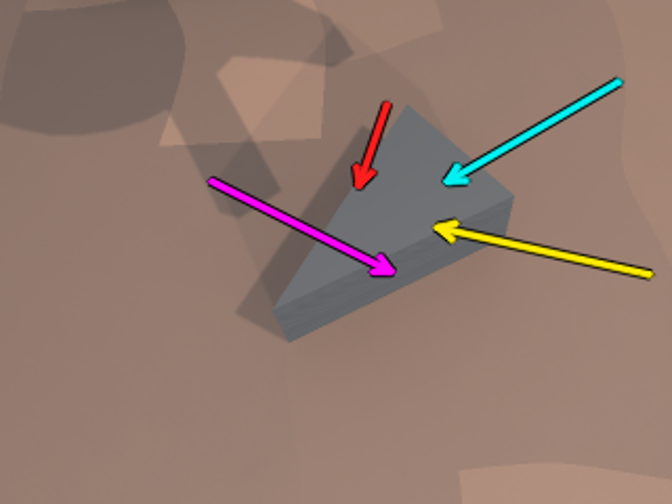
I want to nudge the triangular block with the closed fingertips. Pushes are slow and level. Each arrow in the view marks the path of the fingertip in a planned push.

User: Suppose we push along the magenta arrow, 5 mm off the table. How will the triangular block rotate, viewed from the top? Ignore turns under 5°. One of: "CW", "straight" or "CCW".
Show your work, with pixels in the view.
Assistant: The push goes from [211, 181] to [391, 271].
In the view, it goes mostly right.
The center of mass is at [402, 220]. Projected to the push's height, it's at [403, 230].
The push's line passes below the center of mass.
Pushing right, below the center of mass, turns it counterclockwise.
Answer: CCW
